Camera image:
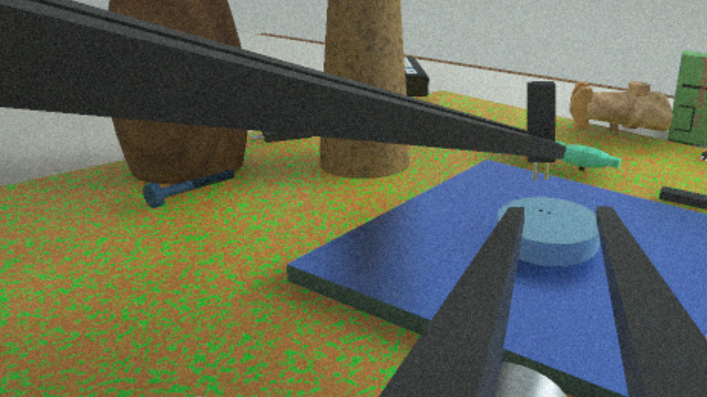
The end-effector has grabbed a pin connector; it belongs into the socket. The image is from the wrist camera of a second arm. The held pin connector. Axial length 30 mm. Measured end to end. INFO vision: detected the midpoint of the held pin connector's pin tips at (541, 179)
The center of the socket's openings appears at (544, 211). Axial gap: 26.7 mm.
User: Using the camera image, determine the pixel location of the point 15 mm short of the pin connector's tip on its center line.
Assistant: (541, 131)

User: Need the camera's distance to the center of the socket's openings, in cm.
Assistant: 20.3 cm

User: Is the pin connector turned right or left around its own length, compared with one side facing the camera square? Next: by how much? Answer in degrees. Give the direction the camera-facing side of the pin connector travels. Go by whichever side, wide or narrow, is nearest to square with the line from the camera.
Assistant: Hard to tell from this view: somewhere between 26° left and 18° right. I'd look again from closer, or from another side.

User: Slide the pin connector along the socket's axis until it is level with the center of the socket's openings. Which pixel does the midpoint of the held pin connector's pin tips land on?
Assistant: (533, 257)

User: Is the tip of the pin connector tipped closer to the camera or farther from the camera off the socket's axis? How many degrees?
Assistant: 2° farther

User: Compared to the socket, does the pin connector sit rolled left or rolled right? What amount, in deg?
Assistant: Hard to tell from this view: somewhere between 18° right and 62° right. A closer look or another angle would help.

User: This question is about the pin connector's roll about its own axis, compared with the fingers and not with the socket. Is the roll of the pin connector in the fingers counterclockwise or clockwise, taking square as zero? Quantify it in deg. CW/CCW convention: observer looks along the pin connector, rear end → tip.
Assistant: Can't tell exactly from this view: probably between 62° clockwise and 18° clockwise. I'd look again from closer, or from another side.

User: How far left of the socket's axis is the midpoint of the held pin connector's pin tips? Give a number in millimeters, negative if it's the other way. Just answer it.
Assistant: 2

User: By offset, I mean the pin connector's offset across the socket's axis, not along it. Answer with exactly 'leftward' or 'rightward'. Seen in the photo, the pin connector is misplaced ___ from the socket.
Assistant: leftward

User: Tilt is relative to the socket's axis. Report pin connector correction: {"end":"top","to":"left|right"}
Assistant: {"end":"top","to":"right"}

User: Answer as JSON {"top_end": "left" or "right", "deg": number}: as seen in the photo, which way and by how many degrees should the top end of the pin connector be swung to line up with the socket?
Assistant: {"top_end": "right", "deg": 5}

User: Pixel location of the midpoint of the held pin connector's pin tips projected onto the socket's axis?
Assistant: (551, 144)

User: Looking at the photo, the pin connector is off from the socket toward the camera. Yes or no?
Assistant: Yes

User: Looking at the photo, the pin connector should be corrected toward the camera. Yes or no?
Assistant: No

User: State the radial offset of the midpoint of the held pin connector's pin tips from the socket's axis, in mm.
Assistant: 36
